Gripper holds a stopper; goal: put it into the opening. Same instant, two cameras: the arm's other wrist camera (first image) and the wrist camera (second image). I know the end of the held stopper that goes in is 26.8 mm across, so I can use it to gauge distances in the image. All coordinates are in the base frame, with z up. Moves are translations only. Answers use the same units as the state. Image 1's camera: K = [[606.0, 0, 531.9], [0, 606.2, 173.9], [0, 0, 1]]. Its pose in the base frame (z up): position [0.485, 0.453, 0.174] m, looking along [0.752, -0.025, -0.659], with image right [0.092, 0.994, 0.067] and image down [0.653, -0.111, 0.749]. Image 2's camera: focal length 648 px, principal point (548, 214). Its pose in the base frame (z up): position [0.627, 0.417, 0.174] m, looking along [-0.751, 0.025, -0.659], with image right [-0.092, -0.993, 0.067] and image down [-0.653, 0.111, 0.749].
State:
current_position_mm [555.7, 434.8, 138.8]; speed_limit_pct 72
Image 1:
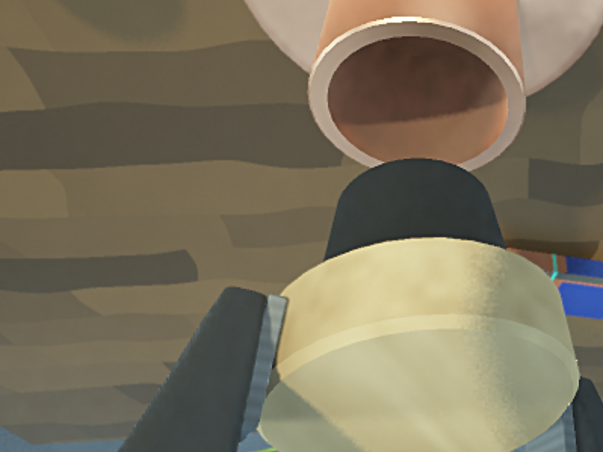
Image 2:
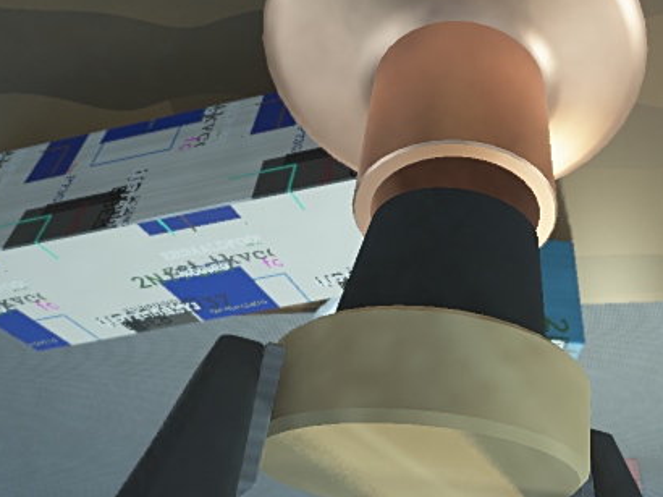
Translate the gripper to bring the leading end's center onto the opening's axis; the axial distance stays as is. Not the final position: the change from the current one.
[-9.8, 2.2, 0.0]

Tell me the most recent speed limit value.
72%
